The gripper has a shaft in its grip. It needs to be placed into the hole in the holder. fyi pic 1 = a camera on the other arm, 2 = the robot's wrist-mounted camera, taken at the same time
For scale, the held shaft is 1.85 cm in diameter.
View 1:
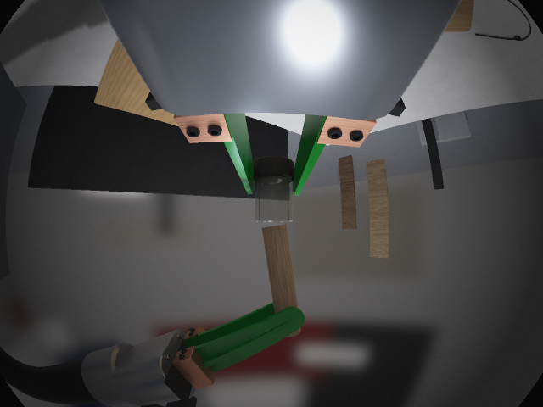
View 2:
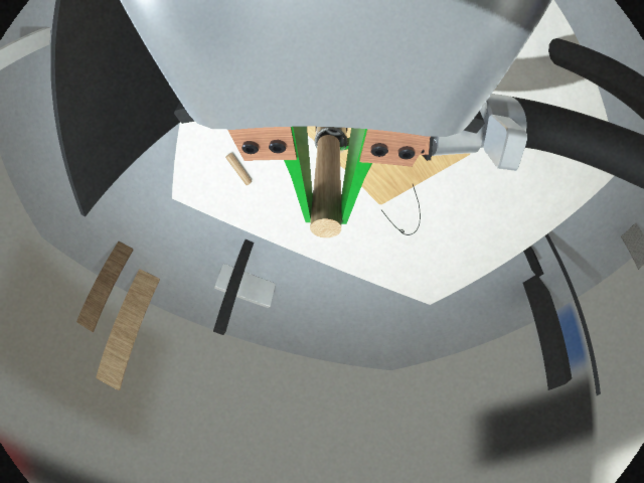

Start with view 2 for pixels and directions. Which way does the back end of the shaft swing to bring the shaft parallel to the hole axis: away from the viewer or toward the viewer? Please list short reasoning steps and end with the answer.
If it were straight, the shaft would be seen about 25° from end-on
It's seen about 33° from end-on
Its back end leans 33 - 25 = 8° away from the viewer, so its leading end points toward the viewer
Answer: toward

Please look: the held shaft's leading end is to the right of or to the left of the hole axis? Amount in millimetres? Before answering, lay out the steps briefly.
Leading end at (328, 144), hole at (330, 142)
Gap along the axis ≈ 3.4 mm
Pushed straight in, it lands at (328, 142)
Its miss has a component of 2.1 px to the left
Scale that way ≈ 1.19 px/mm
Offset = 2.1 / 1.19 = 1.8 mm
Answer: 1.8 mm left

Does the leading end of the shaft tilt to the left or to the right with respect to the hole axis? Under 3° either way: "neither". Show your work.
Leading end at (328, 144)
50 mm back along its center line: (327, 183)
If it were straight, that would be at (326, 175)
The difference has a component of 1.1 px to the right
At about 1.49 px/mm, that's 1.1 / 1.49 = 0.7 mm
Its back end leans asin(0.7 / 50) = 1° that way, so its leading end points to the left
Answer: neither
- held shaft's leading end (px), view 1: (274, 226)
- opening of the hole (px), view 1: (273, 221)
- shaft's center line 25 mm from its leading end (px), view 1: (278, 258)
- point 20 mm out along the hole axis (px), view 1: (273, 248)
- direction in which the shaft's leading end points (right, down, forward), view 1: [-0.14, -0.98, 0.11]
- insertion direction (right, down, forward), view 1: [0.00, -0.99, 0.13]
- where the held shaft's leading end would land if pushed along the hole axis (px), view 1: (274, 221)

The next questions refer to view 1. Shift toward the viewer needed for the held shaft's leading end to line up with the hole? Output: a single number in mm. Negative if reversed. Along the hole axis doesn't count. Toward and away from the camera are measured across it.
1.8

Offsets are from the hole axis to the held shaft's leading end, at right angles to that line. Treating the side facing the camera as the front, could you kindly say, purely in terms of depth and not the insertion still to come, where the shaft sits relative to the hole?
Behind it
